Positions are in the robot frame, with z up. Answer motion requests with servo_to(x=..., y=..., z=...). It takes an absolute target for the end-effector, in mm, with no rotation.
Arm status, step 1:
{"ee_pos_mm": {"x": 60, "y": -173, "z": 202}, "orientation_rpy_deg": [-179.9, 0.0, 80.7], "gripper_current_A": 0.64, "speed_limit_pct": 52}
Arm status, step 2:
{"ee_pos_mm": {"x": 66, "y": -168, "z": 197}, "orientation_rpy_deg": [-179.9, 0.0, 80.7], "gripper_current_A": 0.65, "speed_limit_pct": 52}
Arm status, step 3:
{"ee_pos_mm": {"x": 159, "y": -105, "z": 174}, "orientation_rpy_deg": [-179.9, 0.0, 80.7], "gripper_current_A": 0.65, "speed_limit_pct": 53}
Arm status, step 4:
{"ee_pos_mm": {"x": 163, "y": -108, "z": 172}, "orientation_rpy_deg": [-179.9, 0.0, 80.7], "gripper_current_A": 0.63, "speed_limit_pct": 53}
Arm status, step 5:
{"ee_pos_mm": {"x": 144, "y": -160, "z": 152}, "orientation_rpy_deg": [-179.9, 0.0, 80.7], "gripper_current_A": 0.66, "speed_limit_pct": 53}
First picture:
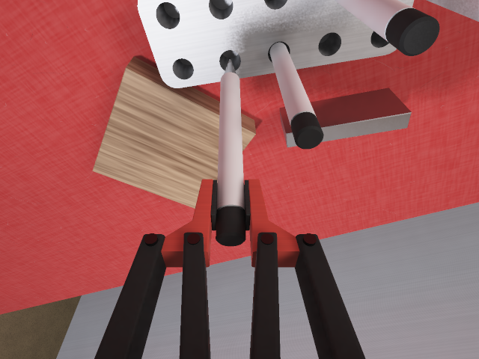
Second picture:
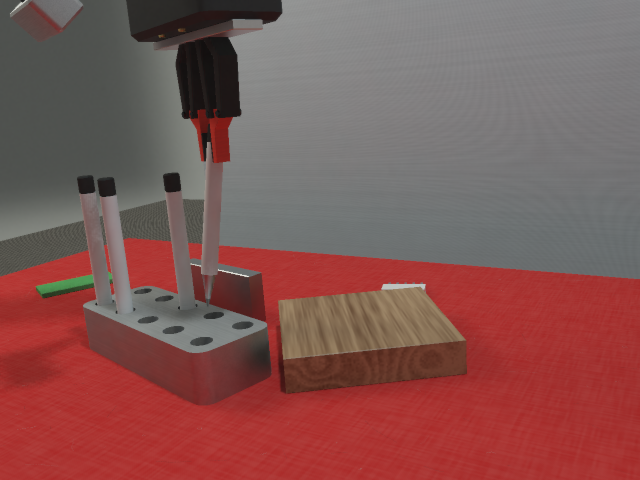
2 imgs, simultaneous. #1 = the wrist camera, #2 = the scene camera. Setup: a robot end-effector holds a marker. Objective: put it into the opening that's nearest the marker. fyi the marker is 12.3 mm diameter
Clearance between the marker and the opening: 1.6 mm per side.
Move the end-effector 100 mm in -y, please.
servo_to(x=144, y=-260, z=152)

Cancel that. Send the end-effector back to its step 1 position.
servo_to(x=60, y=-173, z=202)
